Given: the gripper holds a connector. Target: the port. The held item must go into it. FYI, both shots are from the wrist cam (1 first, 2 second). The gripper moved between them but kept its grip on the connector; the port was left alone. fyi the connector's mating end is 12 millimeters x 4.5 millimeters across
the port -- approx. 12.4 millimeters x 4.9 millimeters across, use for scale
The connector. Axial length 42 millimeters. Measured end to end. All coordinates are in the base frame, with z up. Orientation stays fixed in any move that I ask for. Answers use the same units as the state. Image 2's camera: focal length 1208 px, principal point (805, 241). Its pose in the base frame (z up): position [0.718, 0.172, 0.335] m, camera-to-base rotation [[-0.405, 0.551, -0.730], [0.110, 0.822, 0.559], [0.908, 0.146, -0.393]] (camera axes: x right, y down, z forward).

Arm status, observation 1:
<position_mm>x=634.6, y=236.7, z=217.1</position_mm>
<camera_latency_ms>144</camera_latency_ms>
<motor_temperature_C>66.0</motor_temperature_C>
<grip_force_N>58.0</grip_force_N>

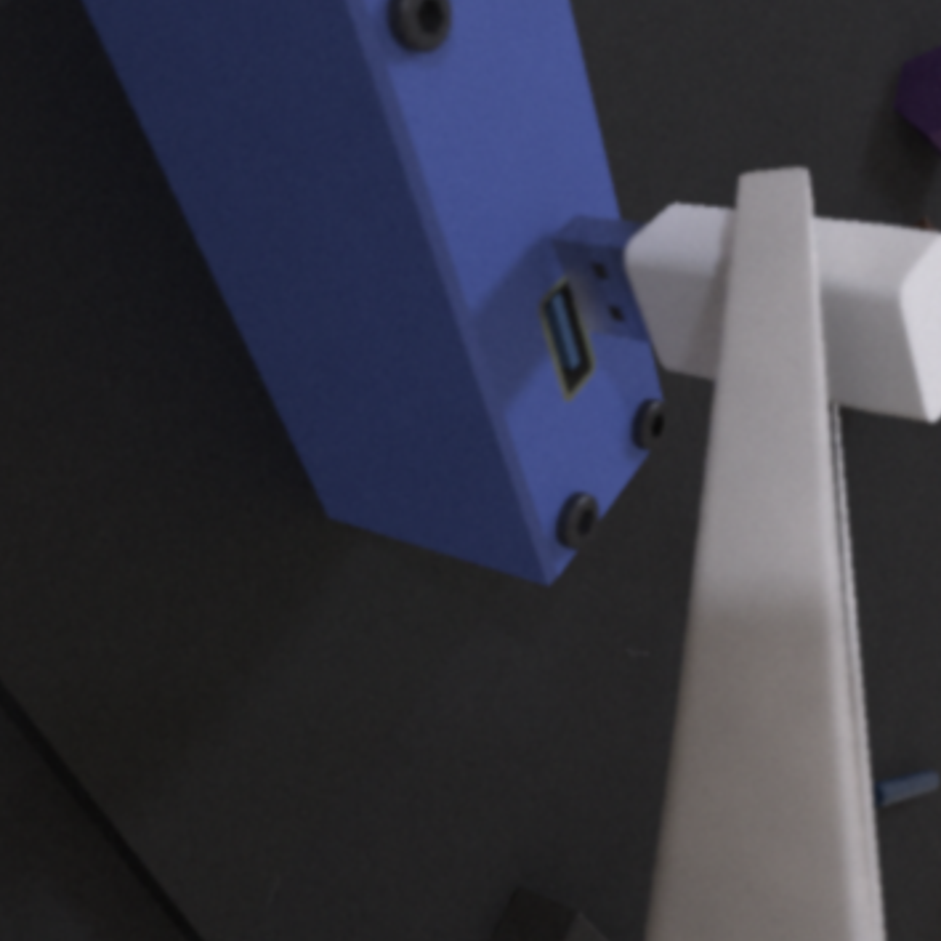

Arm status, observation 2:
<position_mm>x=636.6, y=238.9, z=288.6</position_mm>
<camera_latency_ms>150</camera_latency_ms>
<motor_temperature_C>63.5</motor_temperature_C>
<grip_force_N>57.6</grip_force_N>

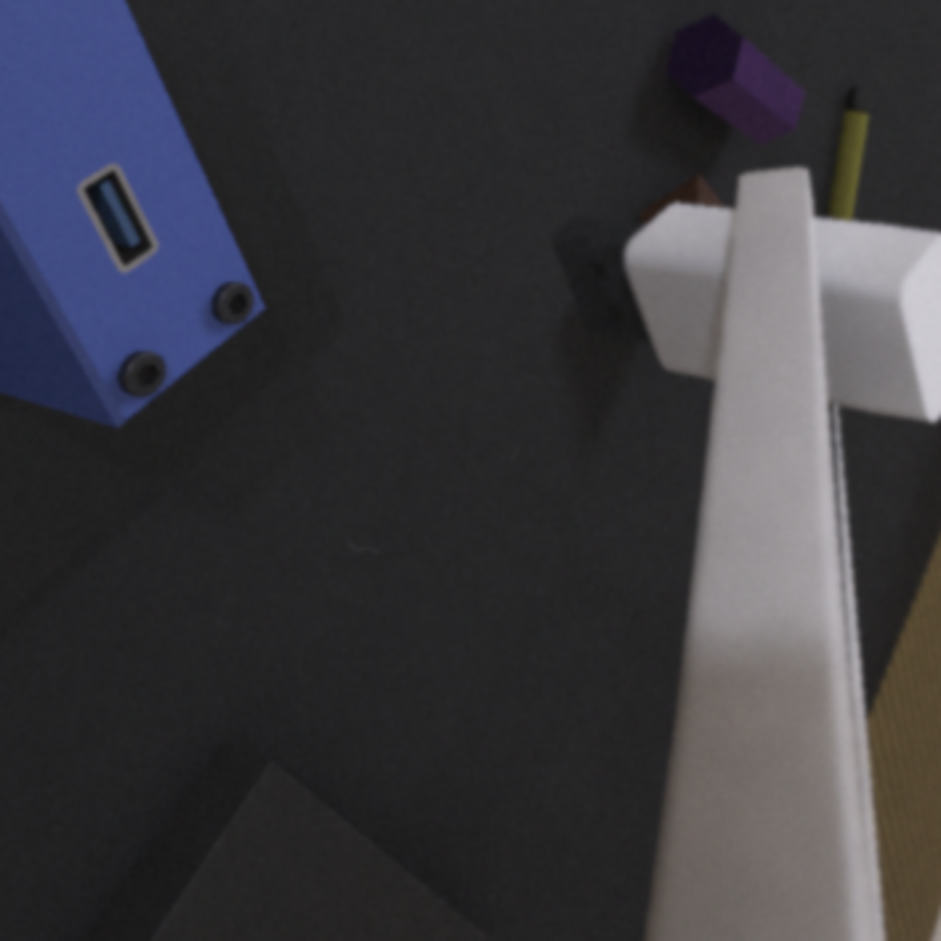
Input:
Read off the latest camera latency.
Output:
150 ms

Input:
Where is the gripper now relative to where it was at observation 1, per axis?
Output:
x=2.0, y=2.2, z=71.5
